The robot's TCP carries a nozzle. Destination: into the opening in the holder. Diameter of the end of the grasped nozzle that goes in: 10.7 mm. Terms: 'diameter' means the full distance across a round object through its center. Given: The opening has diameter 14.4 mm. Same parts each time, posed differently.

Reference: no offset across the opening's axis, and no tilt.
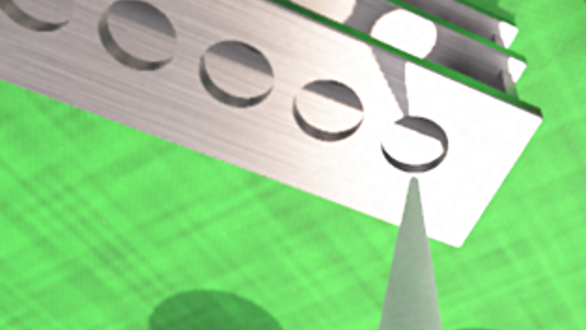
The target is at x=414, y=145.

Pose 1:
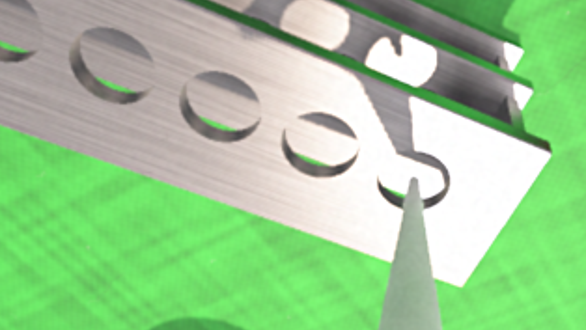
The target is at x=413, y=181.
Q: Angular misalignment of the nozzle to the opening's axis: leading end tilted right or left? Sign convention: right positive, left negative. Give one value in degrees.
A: 0

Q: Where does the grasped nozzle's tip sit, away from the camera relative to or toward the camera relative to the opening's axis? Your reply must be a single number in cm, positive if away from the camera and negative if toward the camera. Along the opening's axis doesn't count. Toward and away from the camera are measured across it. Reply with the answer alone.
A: -0.05

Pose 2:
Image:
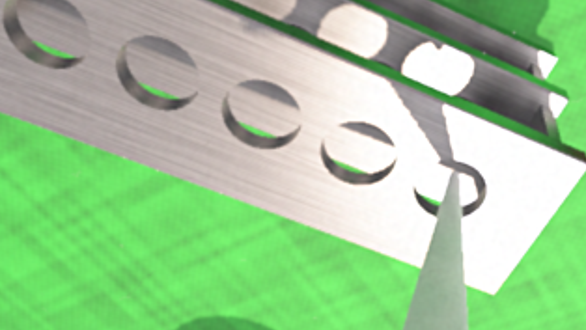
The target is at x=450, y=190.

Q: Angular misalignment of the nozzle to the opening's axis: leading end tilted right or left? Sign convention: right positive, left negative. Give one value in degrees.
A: 5

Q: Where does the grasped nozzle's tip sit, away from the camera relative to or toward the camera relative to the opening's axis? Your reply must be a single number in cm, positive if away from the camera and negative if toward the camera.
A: -0.36

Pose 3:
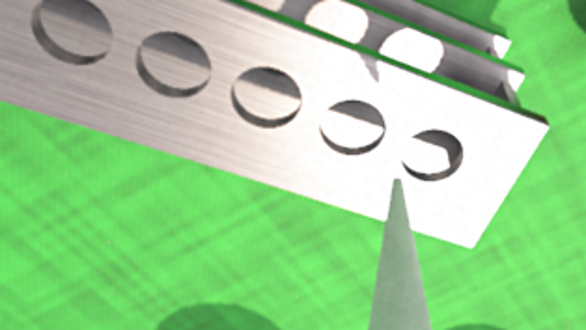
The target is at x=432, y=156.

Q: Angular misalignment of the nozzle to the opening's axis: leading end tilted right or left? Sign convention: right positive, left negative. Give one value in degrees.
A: 2

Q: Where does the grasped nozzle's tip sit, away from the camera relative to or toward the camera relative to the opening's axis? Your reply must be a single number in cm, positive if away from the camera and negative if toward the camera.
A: -0.84

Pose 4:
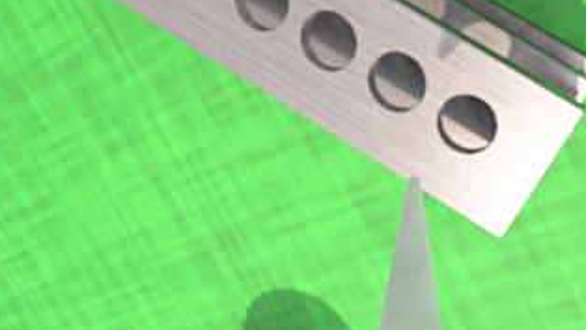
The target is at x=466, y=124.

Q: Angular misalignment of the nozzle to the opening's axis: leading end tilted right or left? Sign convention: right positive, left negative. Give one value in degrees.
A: -17

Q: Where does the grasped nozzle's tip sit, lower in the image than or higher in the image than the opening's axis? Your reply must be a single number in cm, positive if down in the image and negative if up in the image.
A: 0.21

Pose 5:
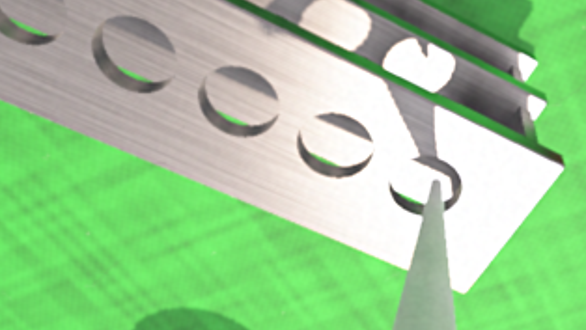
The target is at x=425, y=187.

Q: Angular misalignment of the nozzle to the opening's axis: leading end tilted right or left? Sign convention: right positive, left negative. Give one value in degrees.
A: 2

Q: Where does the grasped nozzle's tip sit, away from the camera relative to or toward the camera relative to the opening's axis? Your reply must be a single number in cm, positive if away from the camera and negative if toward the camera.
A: -0.13

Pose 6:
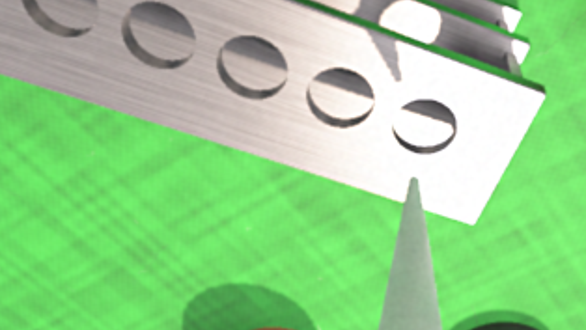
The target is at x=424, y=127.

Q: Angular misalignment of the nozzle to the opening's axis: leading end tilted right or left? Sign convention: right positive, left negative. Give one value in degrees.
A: 0

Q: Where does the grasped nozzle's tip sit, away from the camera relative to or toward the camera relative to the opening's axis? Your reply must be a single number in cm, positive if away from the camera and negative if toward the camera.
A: 0.00

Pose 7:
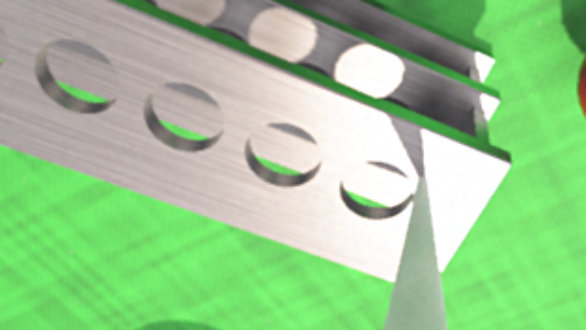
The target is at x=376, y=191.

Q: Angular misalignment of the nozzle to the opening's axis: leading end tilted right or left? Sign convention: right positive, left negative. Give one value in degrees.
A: 1

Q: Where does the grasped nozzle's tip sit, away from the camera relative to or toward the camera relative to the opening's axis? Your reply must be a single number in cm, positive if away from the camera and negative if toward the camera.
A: -0.38
